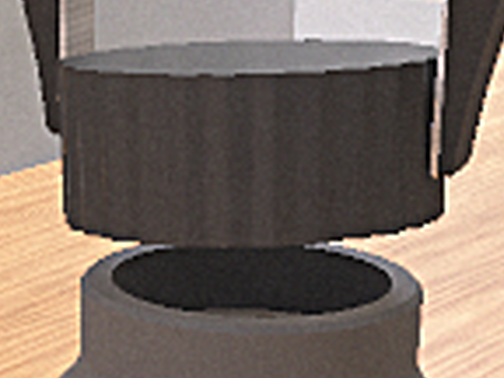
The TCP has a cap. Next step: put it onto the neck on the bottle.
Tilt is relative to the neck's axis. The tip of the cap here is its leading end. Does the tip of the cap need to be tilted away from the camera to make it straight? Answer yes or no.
yes

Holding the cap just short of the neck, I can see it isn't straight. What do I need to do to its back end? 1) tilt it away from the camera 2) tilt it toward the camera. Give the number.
2

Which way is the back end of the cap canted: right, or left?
It's canted left.

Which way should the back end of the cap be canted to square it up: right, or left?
It should be canted right.

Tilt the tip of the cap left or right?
Left
